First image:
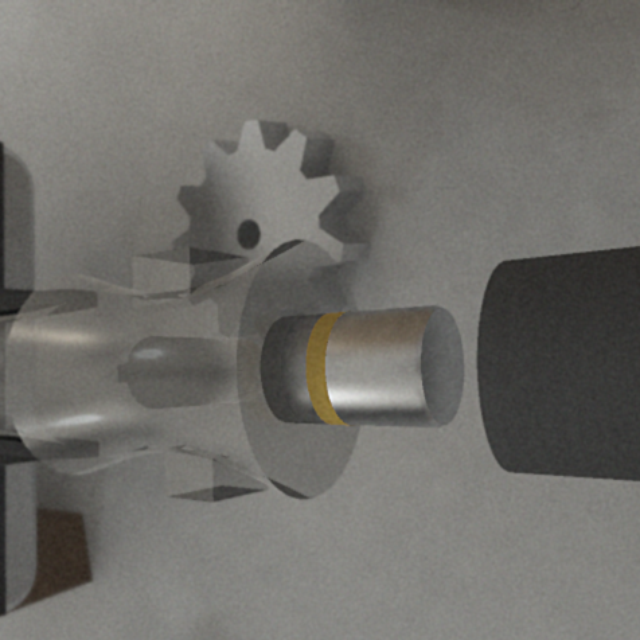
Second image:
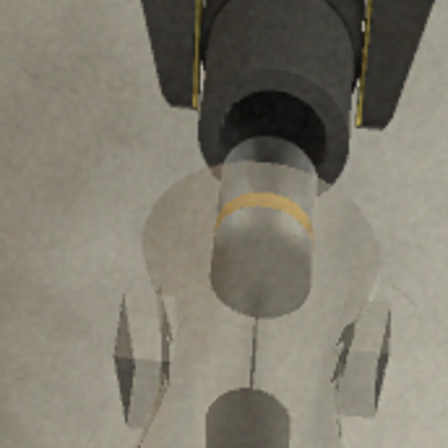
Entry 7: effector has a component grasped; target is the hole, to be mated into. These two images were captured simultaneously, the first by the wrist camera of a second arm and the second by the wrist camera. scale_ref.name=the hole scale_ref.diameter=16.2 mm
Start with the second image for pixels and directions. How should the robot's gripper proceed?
It's lined up and straight, so push it straight in.

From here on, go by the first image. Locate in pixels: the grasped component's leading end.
(443, 366)

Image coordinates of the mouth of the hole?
(512, 366)

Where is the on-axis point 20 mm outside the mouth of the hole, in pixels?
(341, 369)

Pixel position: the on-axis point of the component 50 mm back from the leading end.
(125, 373)

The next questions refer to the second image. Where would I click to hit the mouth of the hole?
(273, 142)

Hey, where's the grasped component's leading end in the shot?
(269, 177)

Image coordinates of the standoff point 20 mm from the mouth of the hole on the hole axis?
(265, 241)

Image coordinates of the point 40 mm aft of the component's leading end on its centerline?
(250, 396)

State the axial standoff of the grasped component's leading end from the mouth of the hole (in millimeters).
7 mm

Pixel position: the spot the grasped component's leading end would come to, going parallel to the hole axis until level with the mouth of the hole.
(272, 142)

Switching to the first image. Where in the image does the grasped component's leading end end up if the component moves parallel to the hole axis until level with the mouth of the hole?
(512, 364)
